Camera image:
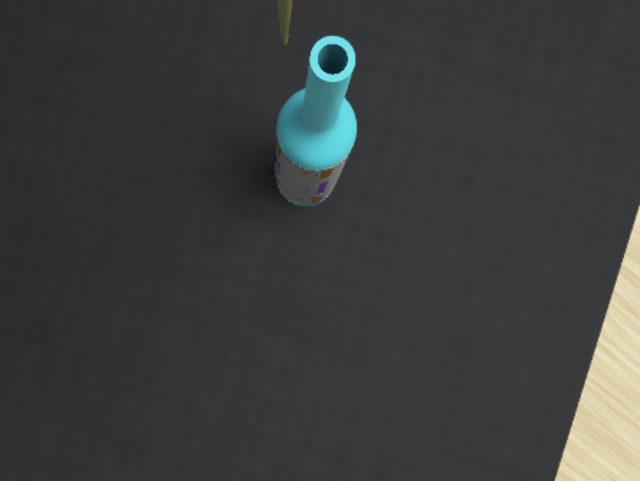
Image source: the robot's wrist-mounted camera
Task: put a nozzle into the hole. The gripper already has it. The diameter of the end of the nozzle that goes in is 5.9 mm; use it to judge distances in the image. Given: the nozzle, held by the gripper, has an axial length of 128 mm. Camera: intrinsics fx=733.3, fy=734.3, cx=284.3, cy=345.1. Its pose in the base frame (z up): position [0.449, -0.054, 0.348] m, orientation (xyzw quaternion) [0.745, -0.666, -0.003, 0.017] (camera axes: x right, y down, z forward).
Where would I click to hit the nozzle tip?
(284, 43)
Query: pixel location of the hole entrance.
(332, 59)
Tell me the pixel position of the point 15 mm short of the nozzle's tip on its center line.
(284, 16)
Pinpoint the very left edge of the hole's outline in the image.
(317, 56)
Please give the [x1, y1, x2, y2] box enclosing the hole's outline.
[317, 43, 347, 74]
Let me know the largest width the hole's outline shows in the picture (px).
31 px
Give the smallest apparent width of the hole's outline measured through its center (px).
30 px
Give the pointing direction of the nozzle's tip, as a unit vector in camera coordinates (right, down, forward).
[0.00, 0.00, 1.00]
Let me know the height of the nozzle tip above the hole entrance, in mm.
12 mm
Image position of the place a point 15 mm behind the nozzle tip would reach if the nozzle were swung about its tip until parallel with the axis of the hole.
(285, 18)
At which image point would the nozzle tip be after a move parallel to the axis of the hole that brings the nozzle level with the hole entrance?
(283, 61)
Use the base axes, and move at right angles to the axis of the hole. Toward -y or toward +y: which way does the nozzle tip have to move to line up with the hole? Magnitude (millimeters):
-y, 13 mm
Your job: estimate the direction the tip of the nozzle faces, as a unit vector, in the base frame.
[-0.03, -0.02, -1.00]
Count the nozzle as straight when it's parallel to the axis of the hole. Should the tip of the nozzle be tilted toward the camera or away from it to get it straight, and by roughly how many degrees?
Away from the camera, 2°
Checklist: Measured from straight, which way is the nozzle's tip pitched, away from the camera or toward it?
The tip is pitched 2° toward the camera.
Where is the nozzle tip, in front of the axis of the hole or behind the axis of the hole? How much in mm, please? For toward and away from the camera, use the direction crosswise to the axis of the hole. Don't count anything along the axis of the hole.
in front, 2 mm
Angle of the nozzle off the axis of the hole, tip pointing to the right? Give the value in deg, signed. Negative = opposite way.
1
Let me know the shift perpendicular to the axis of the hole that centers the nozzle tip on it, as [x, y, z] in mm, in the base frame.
[2.1, -12.7, 0.0]
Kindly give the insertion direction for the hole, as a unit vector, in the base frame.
[0.00, 0.00, -1.00]
